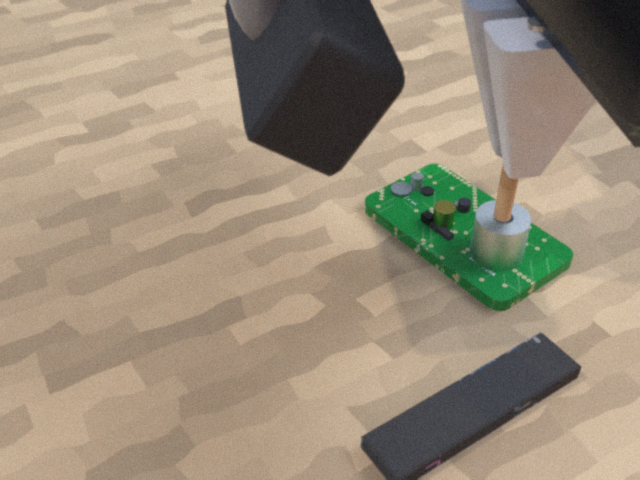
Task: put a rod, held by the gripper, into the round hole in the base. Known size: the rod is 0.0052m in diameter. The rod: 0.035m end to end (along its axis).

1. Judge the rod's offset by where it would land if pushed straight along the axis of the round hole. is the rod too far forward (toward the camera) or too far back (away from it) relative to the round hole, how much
too far forward, 2.8 mm
